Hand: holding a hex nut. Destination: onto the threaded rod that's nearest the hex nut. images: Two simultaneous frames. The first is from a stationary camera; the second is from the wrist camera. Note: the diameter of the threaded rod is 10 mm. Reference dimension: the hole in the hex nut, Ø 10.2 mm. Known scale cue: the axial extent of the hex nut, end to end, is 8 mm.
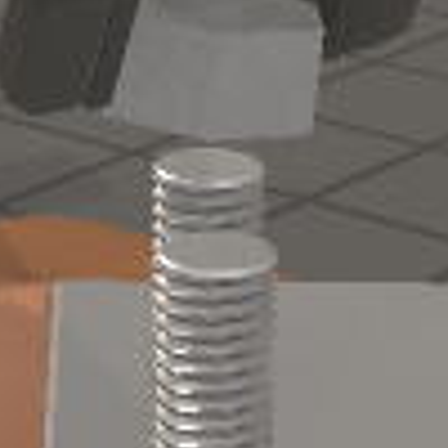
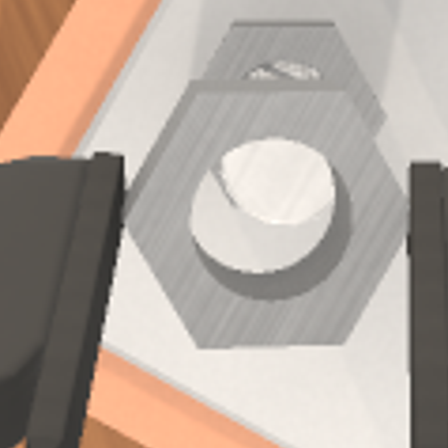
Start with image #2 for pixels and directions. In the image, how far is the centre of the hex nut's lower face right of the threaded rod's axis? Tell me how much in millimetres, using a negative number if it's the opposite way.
-1.8
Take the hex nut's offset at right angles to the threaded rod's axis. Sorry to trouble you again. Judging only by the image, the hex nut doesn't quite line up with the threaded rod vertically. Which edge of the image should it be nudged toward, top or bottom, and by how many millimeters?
Top, 0.7 mm
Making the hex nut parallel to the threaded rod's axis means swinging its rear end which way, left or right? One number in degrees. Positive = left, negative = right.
6
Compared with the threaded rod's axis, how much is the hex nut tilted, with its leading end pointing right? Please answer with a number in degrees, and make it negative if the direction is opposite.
-6
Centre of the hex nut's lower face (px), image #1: (204, 111)
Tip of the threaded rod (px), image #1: (216, 250)
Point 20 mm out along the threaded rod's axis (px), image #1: (222, 8)
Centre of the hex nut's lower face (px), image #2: (259, 197)
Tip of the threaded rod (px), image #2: (285, 160)
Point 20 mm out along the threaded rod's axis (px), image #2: (287, 206)
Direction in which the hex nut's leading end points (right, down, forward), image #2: [-0.16, -0.08, 0.98]
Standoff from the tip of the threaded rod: 12.1 mm
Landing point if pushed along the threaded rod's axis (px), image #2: (261, 170)
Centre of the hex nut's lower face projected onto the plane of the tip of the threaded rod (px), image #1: (201, 257)
